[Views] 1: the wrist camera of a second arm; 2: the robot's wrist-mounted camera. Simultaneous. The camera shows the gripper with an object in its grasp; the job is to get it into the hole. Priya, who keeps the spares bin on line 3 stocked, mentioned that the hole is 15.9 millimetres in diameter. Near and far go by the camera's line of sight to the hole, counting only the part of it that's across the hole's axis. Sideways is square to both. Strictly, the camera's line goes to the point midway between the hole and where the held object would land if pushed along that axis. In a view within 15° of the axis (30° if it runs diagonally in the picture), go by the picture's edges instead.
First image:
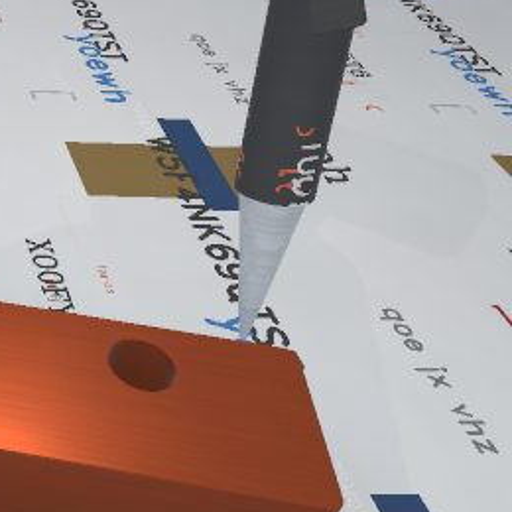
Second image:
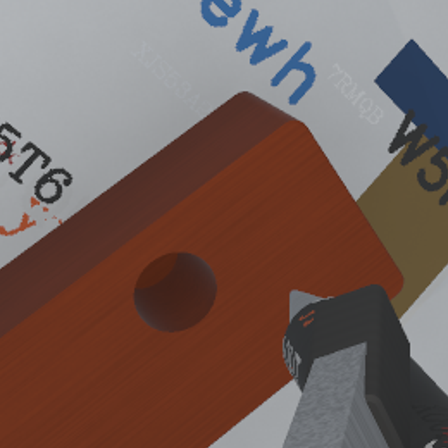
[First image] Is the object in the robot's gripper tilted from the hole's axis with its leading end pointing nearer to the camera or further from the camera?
nearer

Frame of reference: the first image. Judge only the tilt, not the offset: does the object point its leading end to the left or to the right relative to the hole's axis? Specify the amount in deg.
10 deg right

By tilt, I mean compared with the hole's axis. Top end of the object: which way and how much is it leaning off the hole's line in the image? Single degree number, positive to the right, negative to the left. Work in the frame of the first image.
-10°
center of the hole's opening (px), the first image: x=141, y=364
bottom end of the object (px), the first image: x=242, y=337
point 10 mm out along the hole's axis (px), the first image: x=154, y=335
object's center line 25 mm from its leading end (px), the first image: x=264, y=234
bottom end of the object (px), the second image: x=294, y=294
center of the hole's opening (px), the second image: x=175, y=292
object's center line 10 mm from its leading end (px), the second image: x=303, y=307
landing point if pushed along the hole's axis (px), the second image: x=258, y=262
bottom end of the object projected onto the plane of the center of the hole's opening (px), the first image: x=215, y=394
